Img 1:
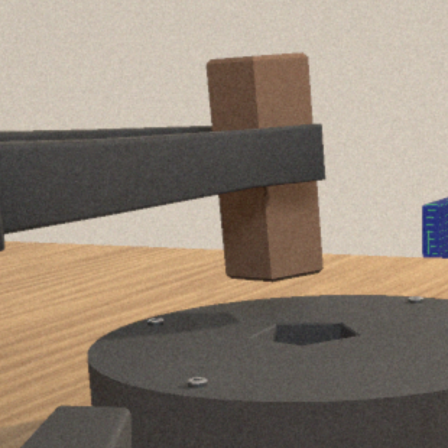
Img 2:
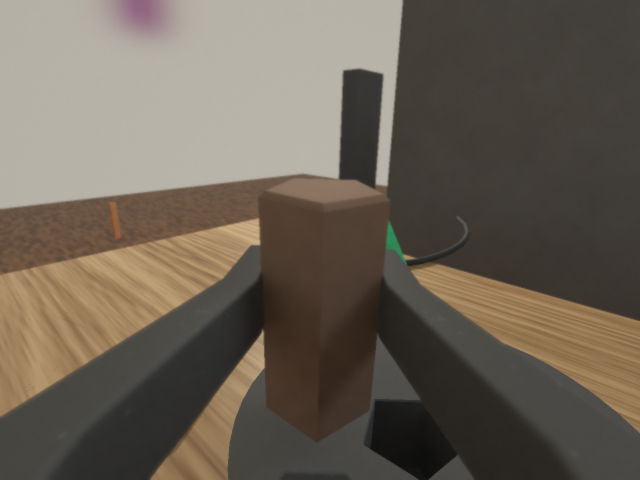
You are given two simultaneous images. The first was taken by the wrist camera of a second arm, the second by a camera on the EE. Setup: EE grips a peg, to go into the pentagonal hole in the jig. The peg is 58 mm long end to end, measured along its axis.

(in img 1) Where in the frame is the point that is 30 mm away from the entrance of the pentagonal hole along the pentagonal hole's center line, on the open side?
[301, 216]
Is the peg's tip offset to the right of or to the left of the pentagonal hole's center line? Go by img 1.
left
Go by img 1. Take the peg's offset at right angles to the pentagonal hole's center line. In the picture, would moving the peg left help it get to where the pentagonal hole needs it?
No
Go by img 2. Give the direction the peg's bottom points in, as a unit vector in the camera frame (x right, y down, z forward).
[-0.03, 0.94, 0.35]
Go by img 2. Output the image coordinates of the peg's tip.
[318, 399]
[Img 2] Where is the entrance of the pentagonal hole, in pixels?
[410, 431]
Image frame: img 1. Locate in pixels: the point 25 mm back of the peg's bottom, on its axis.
[268, 182]
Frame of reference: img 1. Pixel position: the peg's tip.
[276, 273]
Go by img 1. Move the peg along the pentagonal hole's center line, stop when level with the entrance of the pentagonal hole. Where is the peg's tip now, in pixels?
[277, 313]
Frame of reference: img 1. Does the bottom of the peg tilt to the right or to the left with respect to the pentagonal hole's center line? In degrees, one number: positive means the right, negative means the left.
2
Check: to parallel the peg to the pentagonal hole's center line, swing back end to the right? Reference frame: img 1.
yes
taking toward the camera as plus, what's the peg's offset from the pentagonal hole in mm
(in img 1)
-25.6 mm
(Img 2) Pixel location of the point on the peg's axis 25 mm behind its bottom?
[320, 321]
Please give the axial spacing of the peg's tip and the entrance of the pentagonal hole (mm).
11.4
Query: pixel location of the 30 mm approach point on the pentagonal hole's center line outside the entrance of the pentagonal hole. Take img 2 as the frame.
[423, 341]
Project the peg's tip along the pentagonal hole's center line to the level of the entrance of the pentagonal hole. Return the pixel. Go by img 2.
[317, 431]
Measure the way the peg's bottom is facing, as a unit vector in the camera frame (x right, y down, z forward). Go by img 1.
[0.07, 0.96, 0.28]
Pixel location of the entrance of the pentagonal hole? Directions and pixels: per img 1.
[305, 332]
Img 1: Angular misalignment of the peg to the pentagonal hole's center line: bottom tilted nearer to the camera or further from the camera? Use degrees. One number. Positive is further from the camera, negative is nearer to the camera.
1
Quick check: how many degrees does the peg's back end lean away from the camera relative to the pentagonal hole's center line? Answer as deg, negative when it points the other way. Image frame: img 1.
-1
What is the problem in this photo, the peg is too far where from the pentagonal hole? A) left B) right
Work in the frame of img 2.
A
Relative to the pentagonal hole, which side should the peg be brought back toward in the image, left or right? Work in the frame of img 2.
Right
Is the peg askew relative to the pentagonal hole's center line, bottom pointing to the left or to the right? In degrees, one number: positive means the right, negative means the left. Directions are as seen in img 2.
-1
